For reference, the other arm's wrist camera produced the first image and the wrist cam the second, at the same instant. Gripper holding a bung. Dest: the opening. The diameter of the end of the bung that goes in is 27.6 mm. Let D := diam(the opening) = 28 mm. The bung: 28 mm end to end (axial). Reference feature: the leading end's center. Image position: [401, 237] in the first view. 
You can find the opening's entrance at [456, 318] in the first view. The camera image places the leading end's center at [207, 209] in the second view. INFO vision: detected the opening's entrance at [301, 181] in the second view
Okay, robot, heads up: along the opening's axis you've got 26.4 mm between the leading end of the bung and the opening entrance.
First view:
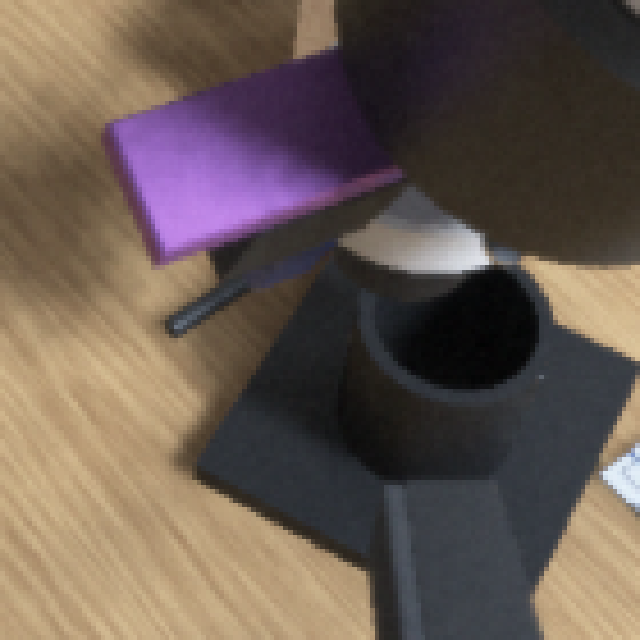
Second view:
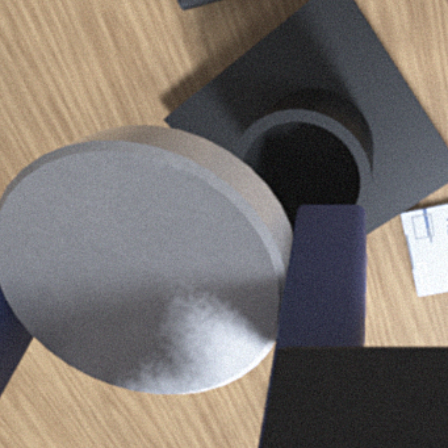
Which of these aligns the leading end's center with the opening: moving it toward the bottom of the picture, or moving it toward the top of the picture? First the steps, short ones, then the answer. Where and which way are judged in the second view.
Leading end at [207, 209], opening at [301, 181]
Gap along the axis ≈ 26.4 mm
Pushed straight in, it lands at [243, 167]
Its miss has a component of 14.2 px toward the top of the picture
Scale that way ≈ 4.16 px/mm
Offset = 14.2 / 4.16 = 3.4 mm
Answer: Down
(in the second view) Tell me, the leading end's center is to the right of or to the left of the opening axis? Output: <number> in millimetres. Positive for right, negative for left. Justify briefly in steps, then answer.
Leading end at [207, 209], opening at [301, 181]
Gap along the axis ≈ 26.4 mm
Pushed straight in, it lands at [243, 167]
Its miss has a component of 56.2 px left
Scale that way ≈ 4.29 px/mm
Offset = 56.2 / 4.29 = 13.1 mm
Answer: -13.1
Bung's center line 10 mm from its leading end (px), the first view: [411, 197]
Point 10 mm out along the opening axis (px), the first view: [467, 285]
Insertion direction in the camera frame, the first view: [-0.03, 0.56, 0.83]
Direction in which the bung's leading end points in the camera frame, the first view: [-0.03, 0.56, 0.83]
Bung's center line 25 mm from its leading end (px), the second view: [149, 276]
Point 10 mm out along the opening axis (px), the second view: [294, 196]
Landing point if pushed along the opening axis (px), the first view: [378, 329]
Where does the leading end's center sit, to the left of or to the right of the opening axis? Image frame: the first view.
Left
